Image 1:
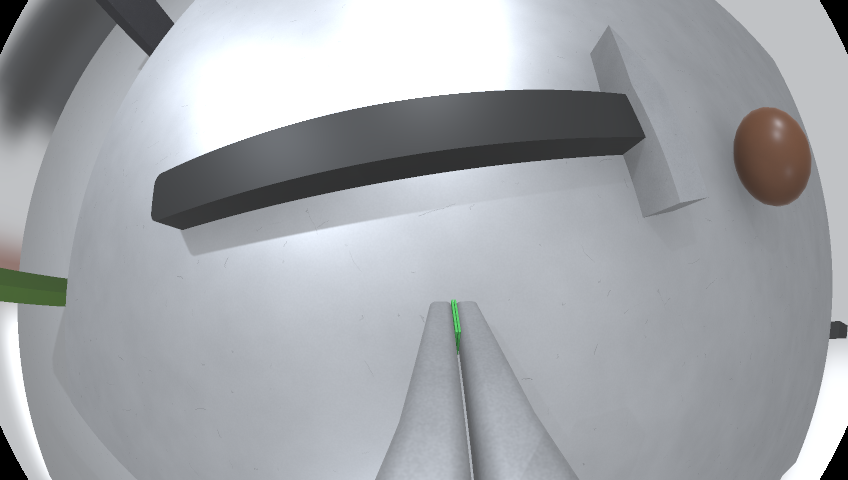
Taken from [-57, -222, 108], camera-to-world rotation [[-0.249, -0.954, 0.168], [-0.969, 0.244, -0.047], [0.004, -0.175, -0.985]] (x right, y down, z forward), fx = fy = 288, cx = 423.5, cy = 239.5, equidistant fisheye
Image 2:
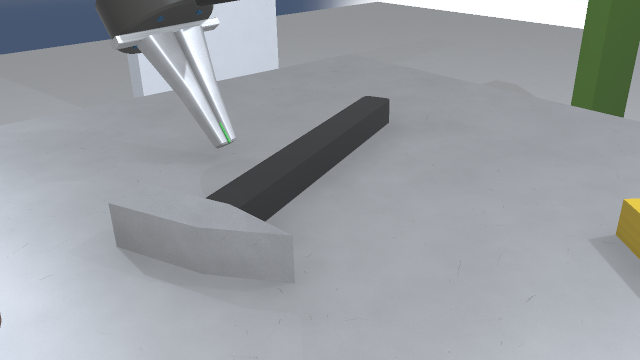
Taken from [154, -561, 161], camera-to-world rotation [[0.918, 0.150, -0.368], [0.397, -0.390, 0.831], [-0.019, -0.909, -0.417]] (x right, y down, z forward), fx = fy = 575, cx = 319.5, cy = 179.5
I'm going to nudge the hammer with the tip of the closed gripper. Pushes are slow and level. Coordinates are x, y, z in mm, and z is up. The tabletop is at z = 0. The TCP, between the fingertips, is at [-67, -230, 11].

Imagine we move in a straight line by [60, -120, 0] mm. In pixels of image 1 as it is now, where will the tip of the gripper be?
[639, 117]

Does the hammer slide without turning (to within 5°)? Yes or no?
Yes

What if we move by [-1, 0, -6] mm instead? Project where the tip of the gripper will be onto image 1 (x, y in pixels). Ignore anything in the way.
[451, 312]

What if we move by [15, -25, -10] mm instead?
[502, 253]
